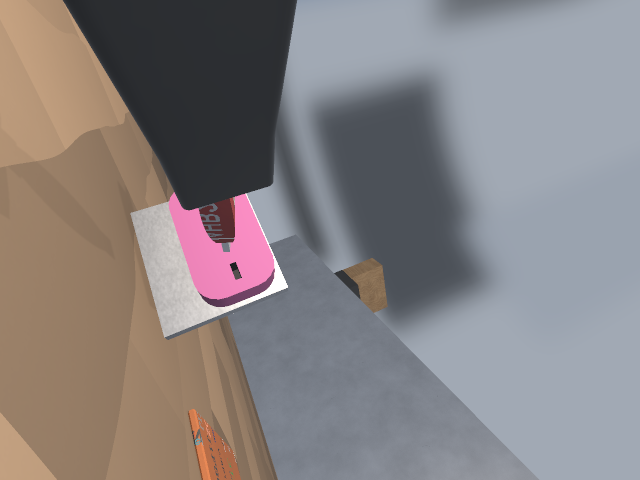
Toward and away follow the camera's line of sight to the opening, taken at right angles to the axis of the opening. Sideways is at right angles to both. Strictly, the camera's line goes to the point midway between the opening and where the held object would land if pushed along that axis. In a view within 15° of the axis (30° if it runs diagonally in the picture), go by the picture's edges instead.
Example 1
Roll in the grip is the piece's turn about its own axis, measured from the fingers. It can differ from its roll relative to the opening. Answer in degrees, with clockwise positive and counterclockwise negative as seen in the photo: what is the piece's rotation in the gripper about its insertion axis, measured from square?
+18°
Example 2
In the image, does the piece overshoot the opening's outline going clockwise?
Yes.
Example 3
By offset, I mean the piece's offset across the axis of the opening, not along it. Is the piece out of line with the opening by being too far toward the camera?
Yes
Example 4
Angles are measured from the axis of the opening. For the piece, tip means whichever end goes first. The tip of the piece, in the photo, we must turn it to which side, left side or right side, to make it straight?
right
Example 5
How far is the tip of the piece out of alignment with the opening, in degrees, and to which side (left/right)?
2 degrees, left
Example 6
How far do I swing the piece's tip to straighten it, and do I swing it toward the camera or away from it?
3°, toward the camera
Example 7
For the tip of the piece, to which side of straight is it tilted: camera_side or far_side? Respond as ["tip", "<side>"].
["tip", "far_side"]
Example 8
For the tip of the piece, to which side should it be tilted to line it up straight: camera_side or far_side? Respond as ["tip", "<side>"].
["tip", "camera_side"]
